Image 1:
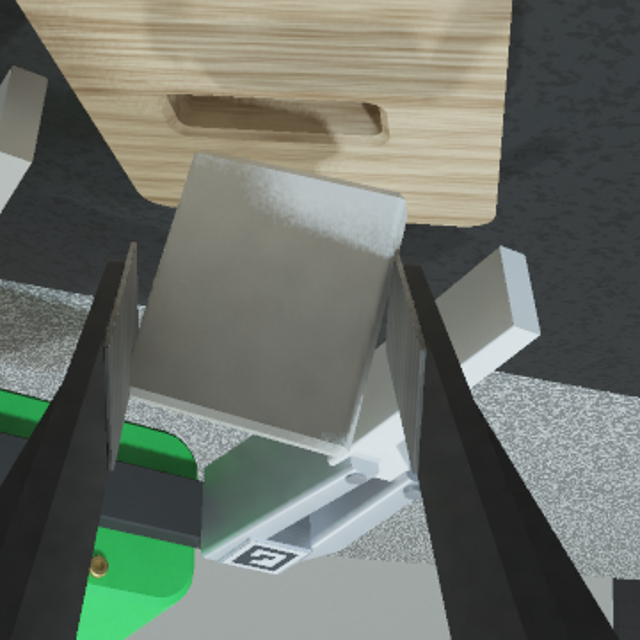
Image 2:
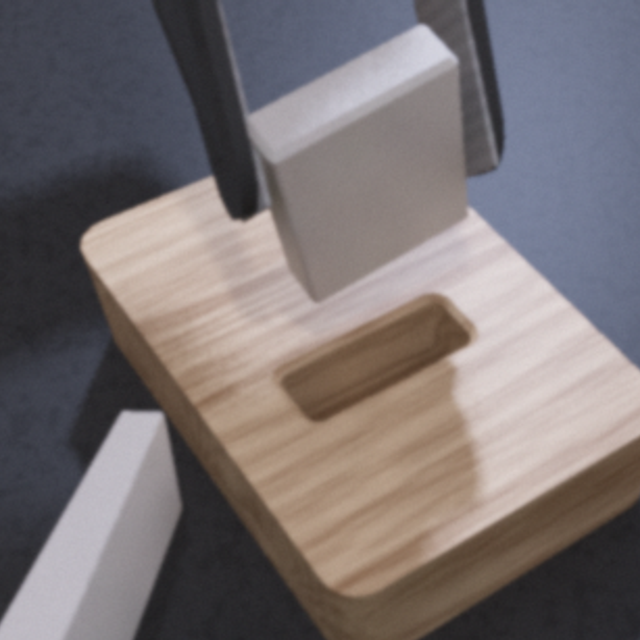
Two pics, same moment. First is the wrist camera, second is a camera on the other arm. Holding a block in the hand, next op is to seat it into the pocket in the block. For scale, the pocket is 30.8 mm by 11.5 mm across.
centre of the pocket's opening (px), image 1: (273, 120)
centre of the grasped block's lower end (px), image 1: (302, 178)
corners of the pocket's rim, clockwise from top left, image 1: (162, 97), (377, 106), (382, 143), (179, 133)
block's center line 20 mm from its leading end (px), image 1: (261, 326)
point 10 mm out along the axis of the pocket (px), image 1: (264, 183)
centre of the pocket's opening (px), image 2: (377, 354)
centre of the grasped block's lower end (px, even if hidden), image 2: (380, 245)
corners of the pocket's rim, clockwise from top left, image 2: (274, 373), (436, 293), (477, 336), (312, 421)
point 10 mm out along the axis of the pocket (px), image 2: (374, 310)
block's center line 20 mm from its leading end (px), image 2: (362, 155)
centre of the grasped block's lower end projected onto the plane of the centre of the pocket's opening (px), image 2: (383, 303)
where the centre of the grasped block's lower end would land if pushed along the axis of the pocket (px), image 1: (313, 93)
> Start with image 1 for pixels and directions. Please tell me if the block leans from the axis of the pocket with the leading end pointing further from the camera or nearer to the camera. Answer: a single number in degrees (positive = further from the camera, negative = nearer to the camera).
-7
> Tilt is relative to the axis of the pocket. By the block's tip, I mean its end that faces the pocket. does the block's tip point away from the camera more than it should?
no
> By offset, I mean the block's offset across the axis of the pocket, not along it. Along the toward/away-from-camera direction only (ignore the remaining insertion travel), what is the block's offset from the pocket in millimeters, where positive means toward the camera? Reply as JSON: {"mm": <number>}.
{"mm": 10}
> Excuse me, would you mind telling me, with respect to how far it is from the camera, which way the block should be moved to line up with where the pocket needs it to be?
Farther from the camera
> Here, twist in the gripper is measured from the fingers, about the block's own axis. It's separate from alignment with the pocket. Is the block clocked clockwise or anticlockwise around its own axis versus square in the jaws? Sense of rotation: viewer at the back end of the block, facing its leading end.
anticlockwise
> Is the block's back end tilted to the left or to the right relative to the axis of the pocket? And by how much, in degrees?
left, 8°
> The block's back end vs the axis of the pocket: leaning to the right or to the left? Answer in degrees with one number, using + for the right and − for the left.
-8
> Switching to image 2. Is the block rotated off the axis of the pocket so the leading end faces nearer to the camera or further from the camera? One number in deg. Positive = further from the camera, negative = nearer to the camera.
9
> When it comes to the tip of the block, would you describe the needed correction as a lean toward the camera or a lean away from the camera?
Toward
